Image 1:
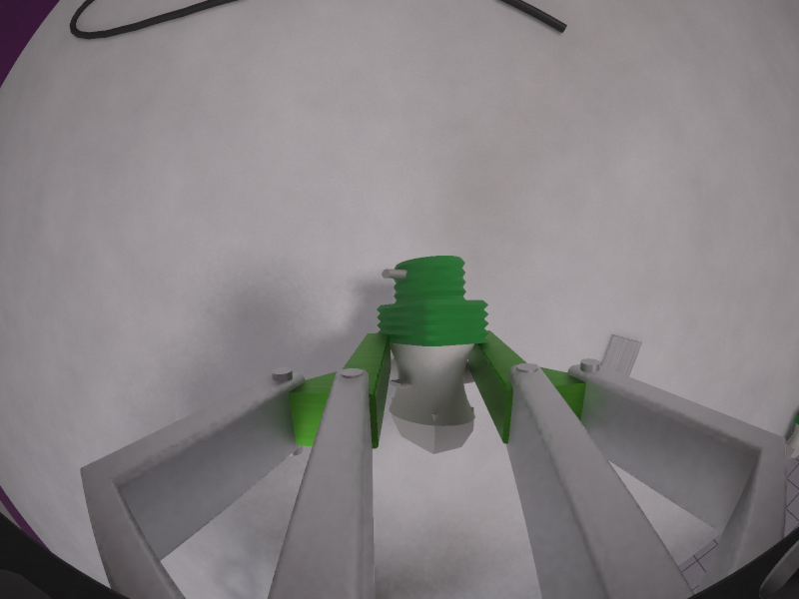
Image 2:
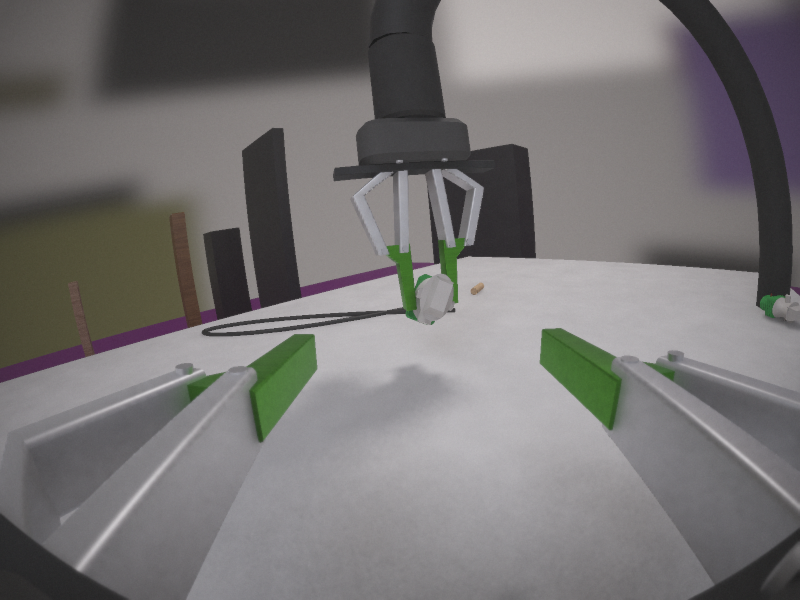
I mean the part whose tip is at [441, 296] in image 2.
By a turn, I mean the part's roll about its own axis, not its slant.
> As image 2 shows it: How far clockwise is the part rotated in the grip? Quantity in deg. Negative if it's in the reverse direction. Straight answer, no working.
29
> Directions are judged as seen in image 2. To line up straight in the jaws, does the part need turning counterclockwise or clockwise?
Counterclockwise
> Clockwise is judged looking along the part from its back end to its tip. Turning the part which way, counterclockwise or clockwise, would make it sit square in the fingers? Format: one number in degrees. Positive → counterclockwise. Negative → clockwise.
-29
